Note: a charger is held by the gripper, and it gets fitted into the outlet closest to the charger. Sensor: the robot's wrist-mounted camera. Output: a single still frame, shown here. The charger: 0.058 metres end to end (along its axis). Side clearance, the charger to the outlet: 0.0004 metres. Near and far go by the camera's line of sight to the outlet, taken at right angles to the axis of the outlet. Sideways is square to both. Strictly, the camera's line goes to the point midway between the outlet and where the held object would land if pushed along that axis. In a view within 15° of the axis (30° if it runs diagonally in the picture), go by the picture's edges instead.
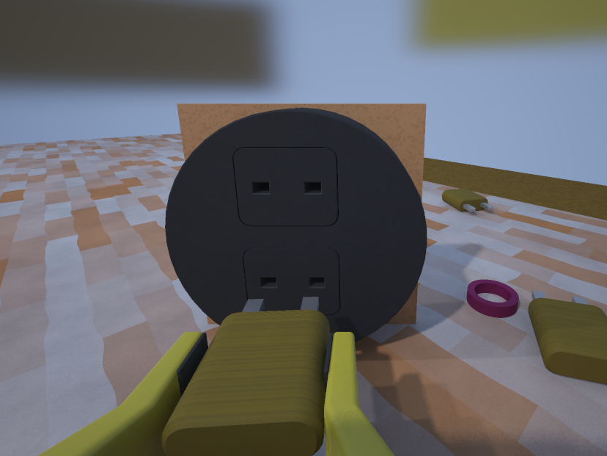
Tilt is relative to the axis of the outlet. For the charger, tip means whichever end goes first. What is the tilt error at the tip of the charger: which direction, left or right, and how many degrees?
Left, 3°
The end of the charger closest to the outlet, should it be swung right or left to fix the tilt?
It should be swung right.
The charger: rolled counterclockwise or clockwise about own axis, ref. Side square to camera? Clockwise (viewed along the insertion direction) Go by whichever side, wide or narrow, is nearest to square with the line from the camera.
counterclockwise
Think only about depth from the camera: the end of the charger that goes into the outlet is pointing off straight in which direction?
Away from the camera
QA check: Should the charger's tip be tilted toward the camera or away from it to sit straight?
The tip should be tilted 2° toward the camera.
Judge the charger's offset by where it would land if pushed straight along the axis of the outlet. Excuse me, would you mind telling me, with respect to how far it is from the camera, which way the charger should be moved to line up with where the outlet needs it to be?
Farther from the camera
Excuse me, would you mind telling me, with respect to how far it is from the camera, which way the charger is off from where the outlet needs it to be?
Too near the camera
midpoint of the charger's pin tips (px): (284, 301)
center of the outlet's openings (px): (292, 282)
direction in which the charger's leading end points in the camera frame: [-0.07, -0.24, 0.97]
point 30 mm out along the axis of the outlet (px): (275, 326)
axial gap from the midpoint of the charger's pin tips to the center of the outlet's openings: 16 mm
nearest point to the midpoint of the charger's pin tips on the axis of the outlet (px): (284, 303)
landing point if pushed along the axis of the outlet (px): (292, 280)
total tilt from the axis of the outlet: 4°
